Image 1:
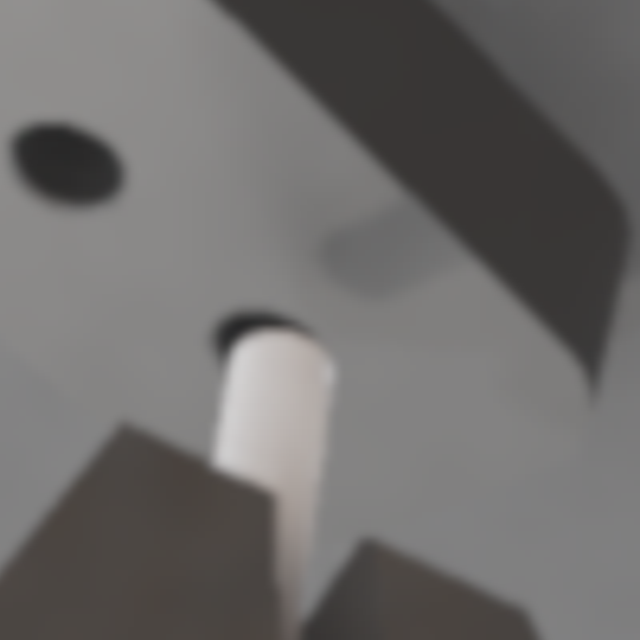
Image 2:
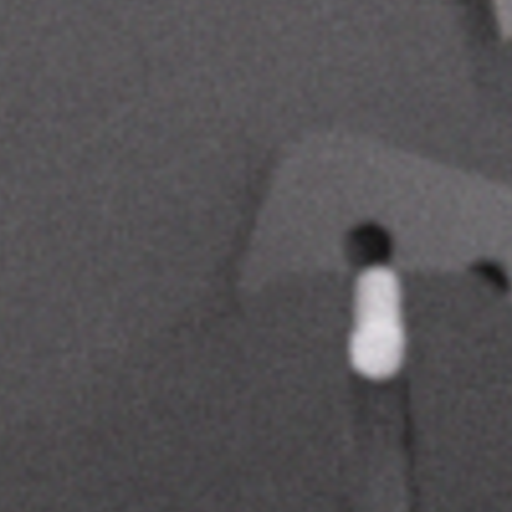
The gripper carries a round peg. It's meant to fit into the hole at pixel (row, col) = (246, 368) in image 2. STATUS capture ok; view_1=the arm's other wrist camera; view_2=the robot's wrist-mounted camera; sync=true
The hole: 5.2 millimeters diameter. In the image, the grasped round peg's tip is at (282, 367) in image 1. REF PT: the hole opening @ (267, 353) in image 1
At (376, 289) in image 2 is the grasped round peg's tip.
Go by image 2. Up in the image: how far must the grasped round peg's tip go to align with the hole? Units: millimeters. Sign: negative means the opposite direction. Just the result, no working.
4.7
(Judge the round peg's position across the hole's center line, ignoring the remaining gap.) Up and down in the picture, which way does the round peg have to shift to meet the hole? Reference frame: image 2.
Up
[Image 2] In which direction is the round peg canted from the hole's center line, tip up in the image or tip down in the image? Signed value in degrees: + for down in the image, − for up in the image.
-10
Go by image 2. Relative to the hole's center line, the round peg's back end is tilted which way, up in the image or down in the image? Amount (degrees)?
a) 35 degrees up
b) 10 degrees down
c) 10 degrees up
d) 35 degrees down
b
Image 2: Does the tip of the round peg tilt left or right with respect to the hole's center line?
Right
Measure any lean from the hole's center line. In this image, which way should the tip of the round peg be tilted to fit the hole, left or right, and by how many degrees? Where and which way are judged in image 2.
Left, 4 degrees
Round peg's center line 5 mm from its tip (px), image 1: (271, 444)
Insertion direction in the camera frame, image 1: [0.24, -0.71, 0.66]
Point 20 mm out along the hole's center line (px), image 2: (381, 235)
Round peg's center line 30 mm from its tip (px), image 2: (377, 348)
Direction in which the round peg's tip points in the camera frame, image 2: [0.04, -0.03, 1.00]
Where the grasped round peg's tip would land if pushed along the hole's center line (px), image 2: (373, 290)
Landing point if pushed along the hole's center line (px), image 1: (306, 294)
